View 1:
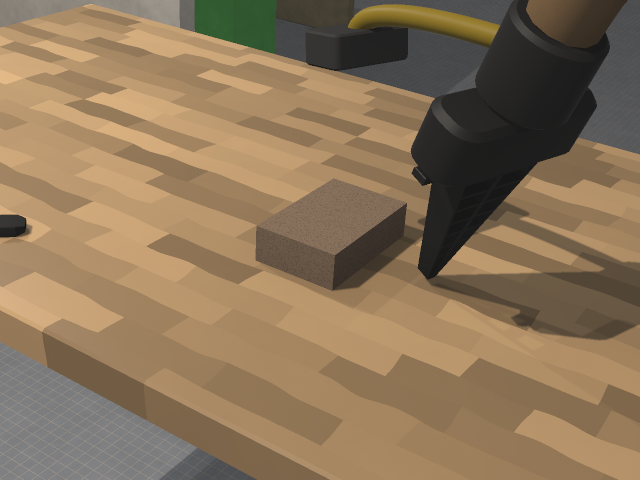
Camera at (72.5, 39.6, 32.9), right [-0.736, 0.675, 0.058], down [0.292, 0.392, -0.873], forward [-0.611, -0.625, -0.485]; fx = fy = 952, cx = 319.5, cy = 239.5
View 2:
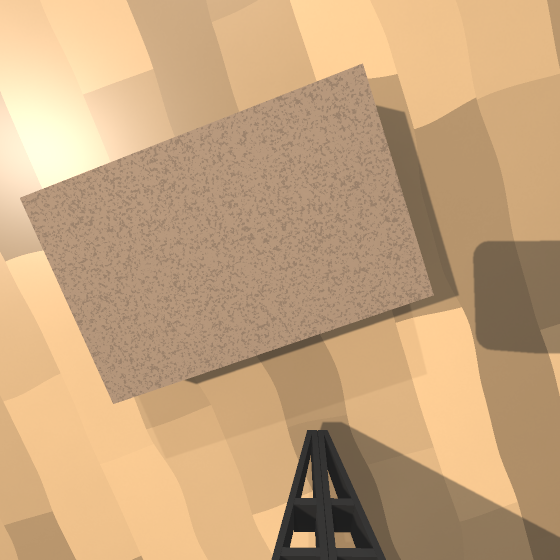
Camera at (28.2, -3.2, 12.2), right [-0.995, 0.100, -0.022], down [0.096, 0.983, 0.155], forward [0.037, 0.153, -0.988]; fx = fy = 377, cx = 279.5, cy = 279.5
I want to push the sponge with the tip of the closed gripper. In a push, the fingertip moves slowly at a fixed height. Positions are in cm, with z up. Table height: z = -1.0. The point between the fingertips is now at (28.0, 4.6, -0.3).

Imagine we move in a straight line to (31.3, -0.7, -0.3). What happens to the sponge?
It slides, and turns clockwise by about 20° (seen from above).
